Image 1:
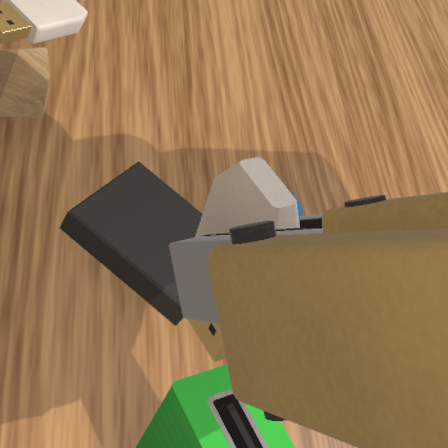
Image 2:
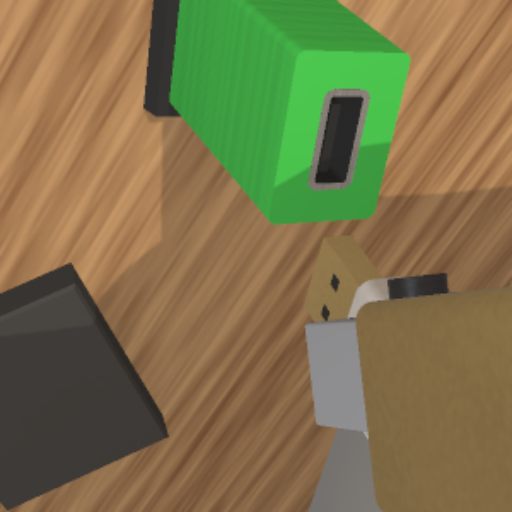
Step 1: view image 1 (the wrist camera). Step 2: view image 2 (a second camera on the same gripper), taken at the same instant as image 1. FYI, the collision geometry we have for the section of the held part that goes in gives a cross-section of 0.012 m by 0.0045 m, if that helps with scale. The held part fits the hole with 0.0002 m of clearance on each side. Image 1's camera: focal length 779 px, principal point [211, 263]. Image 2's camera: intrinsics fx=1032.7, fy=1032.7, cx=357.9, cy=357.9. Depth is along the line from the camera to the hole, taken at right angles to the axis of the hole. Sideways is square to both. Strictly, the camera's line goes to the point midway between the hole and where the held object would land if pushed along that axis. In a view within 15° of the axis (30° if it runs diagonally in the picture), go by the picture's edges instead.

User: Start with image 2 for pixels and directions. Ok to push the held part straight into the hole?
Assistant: Not yet. Tilt the held part's rear end 5.2° right and 5.3° towards the camera, pivoting on its tip. Shift the held part 13.0 mm right and 10.8 mm towards the camera. Then slide it straight in.
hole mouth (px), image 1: [238, 426]
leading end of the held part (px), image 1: [208, 334]
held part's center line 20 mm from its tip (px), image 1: [236, 261]
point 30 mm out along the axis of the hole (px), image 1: [304, 344]
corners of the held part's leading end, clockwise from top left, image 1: [183, 313], [203, 307], [234, 356], [213, 362]
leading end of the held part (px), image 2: [326, 270]
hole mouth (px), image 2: [338, 140]
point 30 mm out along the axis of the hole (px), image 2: [459, 256]
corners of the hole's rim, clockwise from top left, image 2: [331, 96], [364, 96], [345, 182], [313, 183]
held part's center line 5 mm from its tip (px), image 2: [342, 293]
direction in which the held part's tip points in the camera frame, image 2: [-0.44, -0.67, 0.59]
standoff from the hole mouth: 4.9 mm
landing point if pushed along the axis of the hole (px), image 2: [311, 252]
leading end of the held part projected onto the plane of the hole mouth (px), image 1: [200, 347]

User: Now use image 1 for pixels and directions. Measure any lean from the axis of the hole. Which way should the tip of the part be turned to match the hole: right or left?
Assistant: Left
